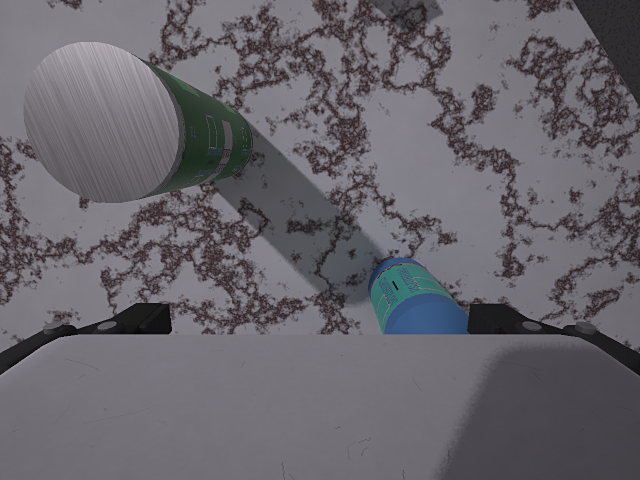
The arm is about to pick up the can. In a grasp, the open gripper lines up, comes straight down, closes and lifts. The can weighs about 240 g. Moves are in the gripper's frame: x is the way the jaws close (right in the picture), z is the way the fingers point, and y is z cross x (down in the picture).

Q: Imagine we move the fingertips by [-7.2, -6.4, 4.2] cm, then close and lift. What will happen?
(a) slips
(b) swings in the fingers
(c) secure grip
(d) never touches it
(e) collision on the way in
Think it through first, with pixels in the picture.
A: Open fingertips: [27, 131] and [271, 131]
Their height above the table: 10.7 cm
Way in: clear.
The fingers overlap it by 2.7 cm from their tips.
Width at the pads: 5.2 cm
Once gripped, the pads press on it head-on.
Weight: about 240 g
Center of mass: [179, 136], 0.2 cm horizontally from the middle of where it's gripped
The pads can hold that.
Answer: c

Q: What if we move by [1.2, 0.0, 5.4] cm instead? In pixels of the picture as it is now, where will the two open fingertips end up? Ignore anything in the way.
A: [240, 266] and [445, 266]

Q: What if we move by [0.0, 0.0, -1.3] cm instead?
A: [153, 336] and [485, 336]

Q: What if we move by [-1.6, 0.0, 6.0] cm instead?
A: [190, 263] and [388, 263]

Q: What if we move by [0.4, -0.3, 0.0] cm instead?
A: [182, 308] and [481, 308]

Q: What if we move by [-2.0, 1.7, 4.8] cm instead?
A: [175, 303] and [381, 303]

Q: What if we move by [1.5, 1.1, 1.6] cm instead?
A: [228, 324] and [485, 324]

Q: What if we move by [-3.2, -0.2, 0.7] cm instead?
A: [90, 303] and [372, 303]
